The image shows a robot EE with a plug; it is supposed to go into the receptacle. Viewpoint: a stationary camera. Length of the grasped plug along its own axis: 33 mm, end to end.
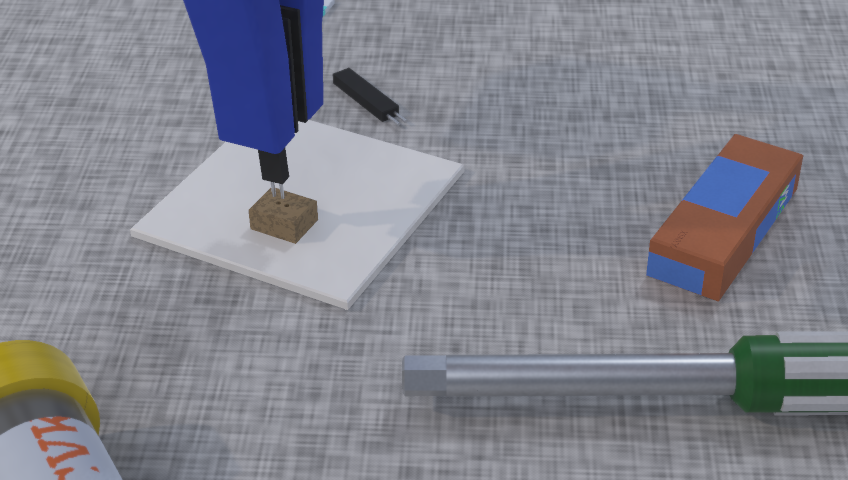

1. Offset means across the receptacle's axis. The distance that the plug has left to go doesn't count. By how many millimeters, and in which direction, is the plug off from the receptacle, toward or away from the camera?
1 mm toward the camera
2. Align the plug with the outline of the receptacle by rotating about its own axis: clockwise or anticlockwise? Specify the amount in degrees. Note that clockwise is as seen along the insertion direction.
Can't tell exactly from this view: somewhere between 21° clockwise and 8° anticlockwise. A closer look or another angle would help.
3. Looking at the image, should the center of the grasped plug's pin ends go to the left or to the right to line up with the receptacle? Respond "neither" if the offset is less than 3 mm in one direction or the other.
neither
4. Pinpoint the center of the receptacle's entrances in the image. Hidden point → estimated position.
(282, 204)
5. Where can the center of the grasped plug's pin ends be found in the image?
(278, 197)
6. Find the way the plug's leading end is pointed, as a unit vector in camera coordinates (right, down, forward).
[0.05, 0.78, 0.63]
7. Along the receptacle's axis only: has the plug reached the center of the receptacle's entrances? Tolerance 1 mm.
no
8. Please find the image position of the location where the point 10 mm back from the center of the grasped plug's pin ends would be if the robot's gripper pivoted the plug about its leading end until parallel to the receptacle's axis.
(275, 165)
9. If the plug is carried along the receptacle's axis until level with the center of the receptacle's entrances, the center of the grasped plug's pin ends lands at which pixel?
(279, 206)
